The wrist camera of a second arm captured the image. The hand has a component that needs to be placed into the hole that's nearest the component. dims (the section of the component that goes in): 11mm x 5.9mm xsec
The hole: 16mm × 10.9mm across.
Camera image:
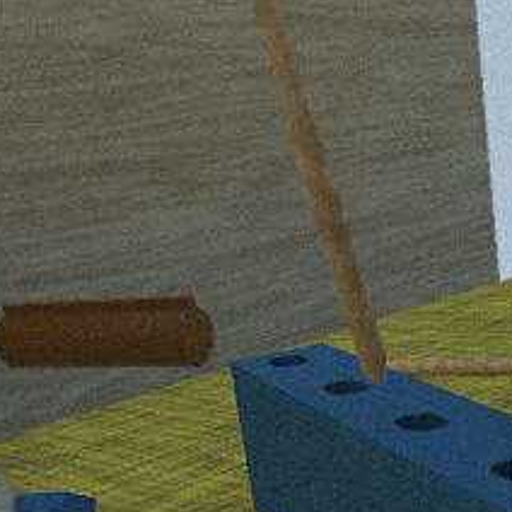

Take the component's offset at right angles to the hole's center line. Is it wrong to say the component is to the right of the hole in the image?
Yes

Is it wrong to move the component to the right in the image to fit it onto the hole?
No

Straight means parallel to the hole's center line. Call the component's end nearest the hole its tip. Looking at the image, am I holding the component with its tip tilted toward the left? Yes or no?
No

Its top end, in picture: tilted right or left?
left
